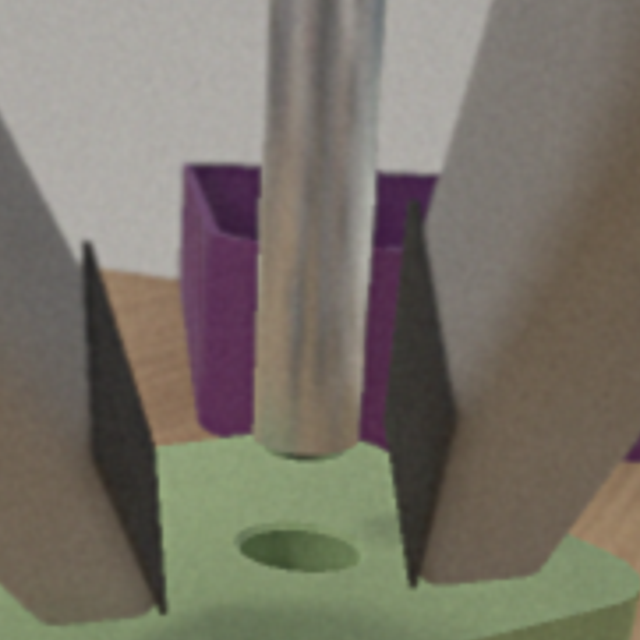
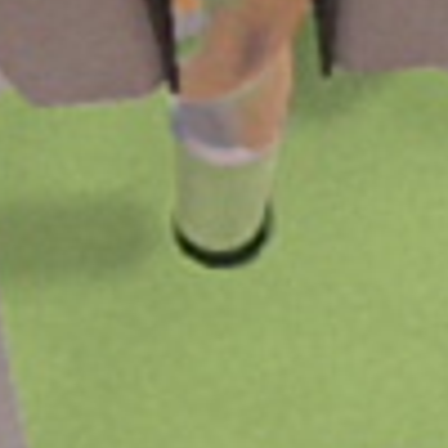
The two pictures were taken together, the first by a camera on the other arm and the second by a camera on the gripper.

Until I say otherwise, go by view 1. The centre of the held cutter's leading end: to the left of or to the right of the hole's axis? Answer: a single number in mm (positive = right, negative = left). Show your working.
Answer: Leading end at (305, 448), hole at (300, 545)
Gap along the axis ≈ 9.5 mm
Pushed straight in, it lands at (296, 542)
Its miss has a component of 3.8 px left
Scale that way ≈ 10.42 px/mm
Offset = 3.8 / 10.42 = 0.4 mm
So: -0.4
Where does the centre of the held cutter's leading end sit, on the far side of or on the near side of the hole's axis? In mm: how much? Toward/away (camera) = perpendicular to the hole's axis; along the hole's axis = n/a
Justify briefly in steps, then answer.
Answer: Leading end at (305, 448), hole at (300, 545)
Gap along the axis ≈ 9.5 mm
Pushed straight in, it lands at (296, 542)
Its miss has a component of 2.6 px to the far side
Scale that way ≈ 3.81 px/mm
Offset = 2.6 / 3.81 = 0.7 mm
So: Far side, 0.7 mm
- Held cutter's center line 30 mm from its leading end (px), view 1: (321, 107)
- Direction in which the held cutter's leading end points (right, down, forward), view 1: [-0.01, 0.93, 0.37]
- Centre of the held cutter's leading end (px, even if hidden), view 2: (219, 208)
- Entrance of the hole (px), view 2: (220, 219)
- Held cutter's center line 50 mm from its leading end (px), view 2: (228, 65)
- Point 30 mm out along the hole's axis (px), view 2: (213, 154)
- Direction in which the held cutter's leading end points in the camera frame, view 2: [0.03, 0.35, 0.93]
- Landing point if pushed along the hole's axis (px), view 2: (221, 225)
